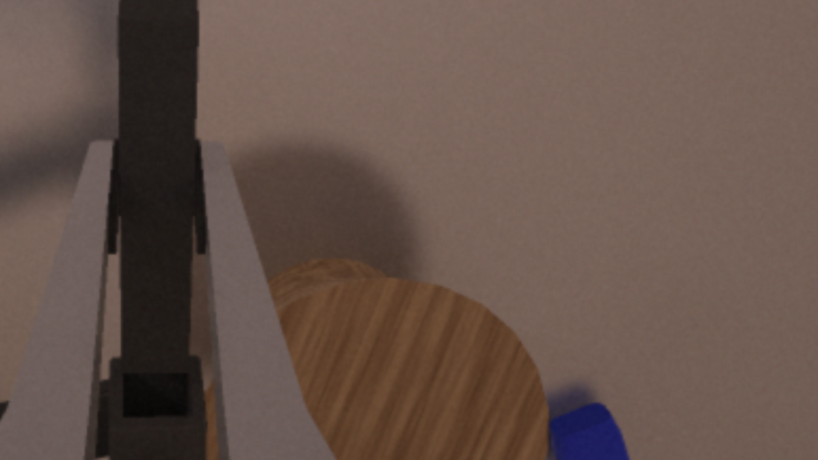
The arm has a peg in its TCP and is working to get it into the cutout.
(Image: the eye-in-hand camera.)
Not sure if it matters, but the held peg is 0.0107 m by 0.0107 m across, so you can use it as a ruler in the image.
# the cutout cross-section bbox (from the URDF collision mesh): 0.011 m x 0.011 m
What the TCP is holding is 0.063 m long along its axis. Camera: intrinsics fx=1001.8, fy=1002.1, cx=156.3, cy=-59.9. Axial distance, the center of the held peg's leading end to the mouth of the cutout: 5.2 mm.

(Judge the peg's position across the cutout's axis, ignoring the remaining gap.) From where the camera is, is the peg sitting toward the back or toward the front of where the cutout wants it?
back
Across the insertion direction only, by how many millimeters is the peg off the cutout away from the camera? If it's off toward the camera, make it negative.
+3.8 mm
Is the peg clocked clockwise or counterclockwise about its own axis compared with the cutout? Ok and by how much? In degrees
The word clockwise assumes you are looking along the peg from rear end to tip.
Clockwise, 2°
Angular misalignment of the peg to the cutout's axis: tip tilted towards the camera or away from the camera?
Away
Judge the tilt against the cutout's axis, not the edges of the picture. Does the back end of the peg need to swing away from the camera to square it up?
Yes
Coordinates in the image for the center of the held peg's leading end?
(155, 346)
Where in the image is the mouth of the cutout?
(156, 389)
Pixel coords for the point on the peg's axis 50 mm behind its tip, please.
(157, 85)
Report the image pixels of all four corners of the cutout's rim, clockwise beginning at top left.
(122, 364), (188, 362), (192, 416), (122, 417)
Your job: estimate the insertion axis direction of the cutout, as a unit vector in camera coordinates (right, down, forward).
[0.00, 0.93, 0.36]
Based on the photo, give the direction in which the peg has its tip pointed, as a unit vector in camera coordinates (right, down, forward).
[-0.01, 0.91, 0.42]
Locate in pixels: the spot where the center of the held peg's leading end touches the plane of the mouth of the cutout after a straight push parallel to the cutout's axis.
(155, 371)
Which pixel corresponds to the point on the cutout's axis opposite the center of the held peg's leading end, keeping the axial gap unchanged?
(156, 364)
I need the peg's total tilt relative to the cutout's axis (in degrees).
3°
